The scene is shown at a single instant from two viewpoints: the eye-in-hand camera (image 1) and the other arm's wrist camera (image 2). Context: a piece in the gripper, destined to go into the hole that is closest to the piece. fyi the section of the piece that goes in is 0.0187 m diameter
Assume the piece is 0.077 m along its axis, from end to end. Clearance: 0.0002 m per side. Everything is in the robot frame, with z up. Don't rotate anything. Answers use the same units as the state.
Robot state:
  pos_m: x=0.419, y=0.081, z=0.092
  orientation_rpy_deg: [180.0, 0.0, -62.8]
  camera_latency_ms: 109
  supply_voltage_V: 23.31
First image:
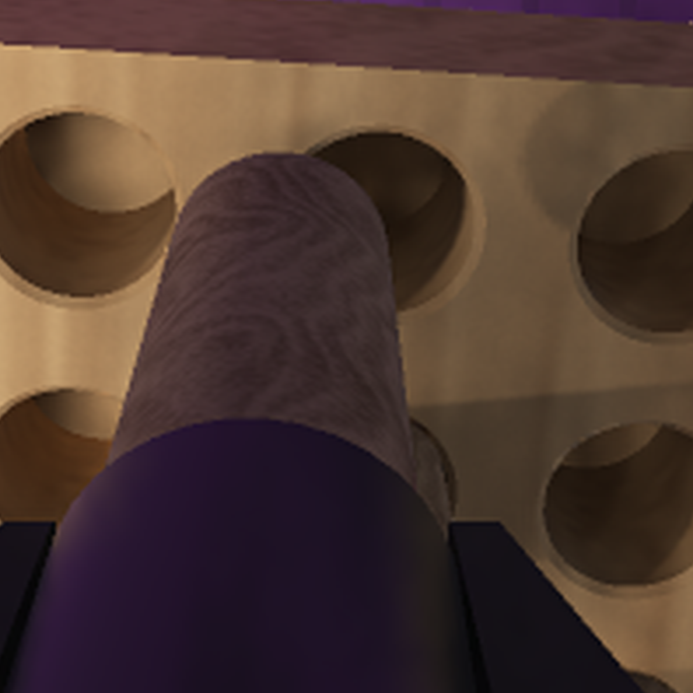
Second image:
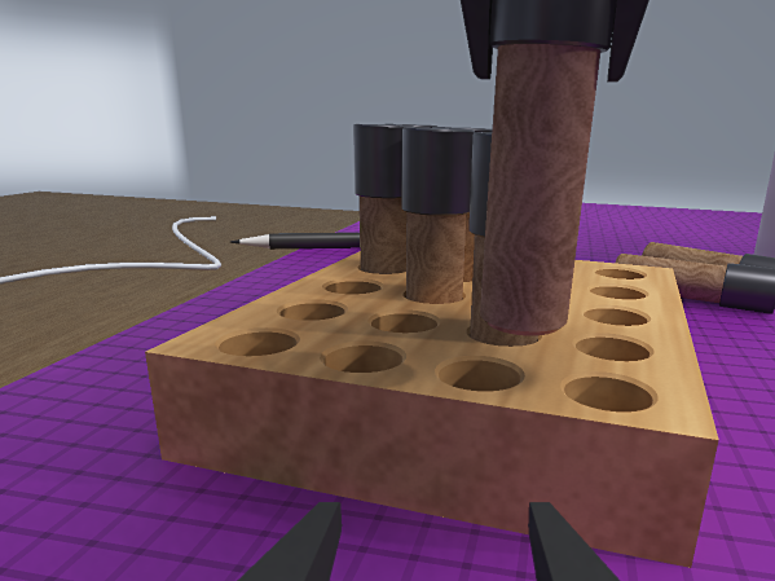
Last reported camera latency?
109 ms
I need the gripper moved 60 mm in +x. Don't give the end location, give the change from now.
x=0.060, y=0.000, z=0.000
